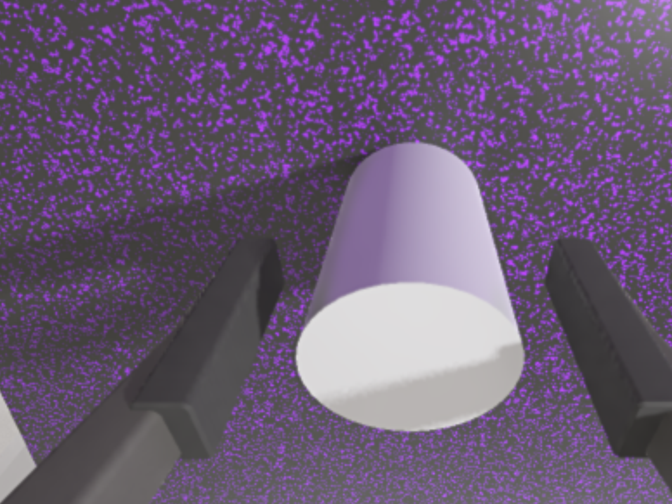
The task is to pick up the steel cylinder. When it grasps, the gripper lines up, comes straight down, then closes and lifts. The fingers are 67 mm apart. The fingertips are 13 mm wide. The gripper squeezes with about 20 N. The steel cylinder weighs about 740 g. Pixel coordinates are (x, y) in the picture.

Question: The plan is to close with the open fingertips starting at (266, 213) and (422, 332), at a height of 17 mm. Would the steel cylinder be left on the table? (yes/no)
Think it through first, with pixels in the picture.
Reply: Way in: clear.
The fingers overlap it by 44 mm from their tips.
They only catch its edge, so the first finger pushes it aside.
Answer: yes
